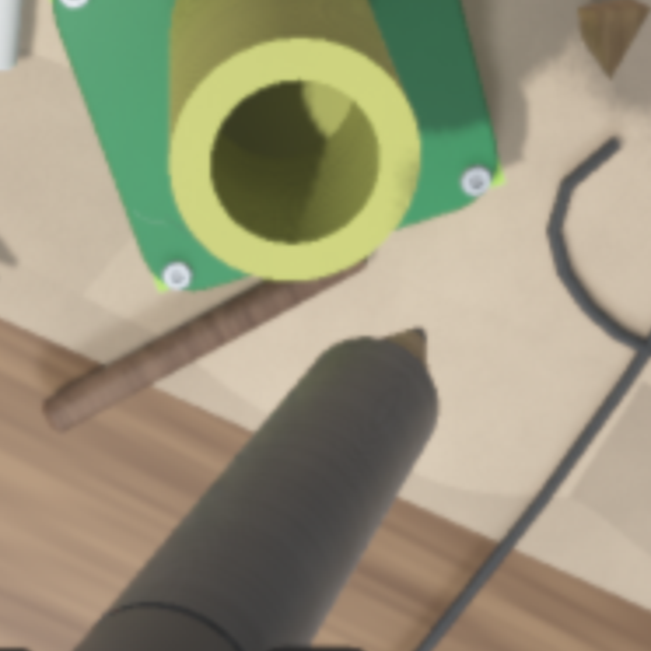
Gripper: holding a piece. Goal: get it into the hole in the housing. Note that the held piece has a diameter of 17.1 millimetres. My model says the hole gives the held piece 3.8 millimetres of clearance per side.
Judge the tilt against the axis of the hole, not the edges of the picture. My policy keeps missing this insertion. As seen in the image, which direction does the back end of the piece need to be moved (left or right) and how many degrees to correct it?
Right, 17.3 degrees
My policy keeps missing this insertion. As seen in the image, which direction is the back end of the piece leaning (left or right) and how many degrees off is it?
Left, 17.3 degrees
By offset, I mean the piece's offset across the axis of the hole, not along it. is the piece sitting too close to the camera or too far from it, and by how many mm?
too far from the camera, 20 mm
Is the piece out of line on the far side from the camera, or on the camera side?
On the far side from the camera, 20 mm.
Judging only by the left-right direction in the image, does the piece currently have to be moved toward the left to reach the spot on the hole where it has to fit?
Yes
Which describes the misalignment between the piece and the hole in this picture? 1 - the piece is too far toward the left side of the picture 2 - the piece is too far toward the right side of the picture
2
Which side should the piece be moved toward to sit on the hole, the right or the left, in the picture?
left
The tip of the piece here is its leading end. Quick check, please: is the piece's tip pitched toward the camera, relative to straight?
No
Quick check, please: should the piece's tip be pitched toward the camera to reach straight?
Yes
